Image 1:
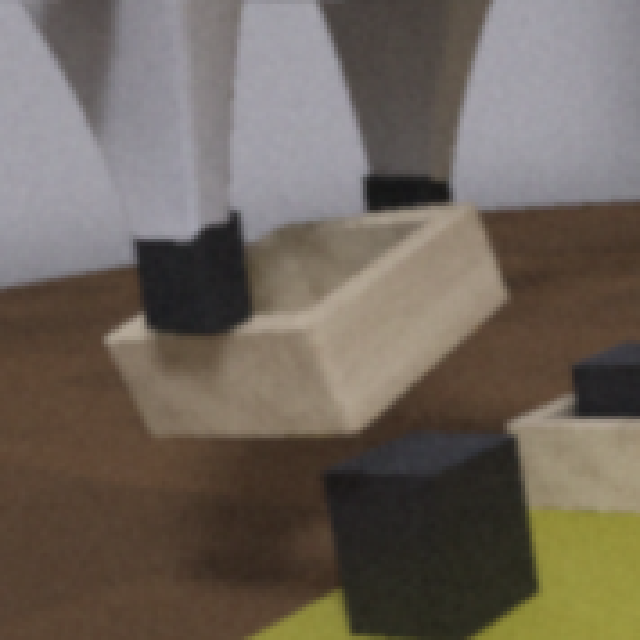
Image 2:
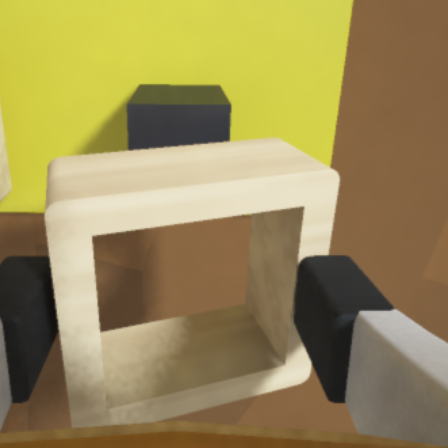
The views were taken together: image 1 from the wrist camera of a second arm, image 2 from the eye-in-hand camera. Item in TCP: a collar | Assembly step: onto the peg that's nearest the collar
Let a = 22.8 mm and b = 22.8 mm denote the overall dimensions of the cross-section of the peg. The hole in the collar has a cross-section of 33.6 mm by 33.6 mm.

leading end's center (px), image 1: (335, 364)
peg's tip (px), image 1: (421, 452)
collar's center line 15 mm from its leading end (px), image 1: (301, 284)
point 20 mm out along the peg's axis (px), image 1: (401, 333)
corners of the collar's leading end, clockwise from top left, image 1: (145, 438), (318, 309), (513, 295), (357, 435)
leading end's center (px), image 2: (174, 251)
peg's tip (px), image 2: (178, 154)
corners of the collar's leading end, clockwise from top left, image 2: (45, 157), (284, 136), (266, 319), (70, 360)
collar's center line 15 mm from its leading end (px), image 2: (197, 299)
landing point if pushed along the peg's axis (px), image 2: (175, 218)
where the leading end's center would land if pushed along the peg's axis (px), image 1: (350, 449)

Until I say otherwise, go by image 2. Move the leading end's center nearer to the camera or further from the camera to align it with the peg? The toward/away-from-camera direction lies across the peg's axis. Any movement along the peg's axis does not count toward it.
nearer

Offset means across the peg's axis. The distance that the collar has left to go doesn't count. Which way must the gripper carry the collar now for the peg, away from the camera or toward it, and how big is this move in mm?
Toward the camera, 16 mm.

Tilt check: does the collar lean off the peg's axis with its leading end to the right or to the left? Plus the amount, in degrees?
left, 16.3°

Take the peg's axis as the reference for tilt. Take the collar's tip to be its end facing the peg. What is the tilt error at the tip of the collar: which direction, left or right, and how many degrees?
Left, 16.3°

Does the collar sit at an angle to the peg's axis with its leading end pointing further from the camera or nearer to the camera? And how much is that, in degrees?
nearer, 0.9°

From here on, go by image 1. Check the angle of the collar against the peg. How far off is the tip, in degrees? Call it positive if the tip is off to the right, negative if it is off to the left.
+11.9°
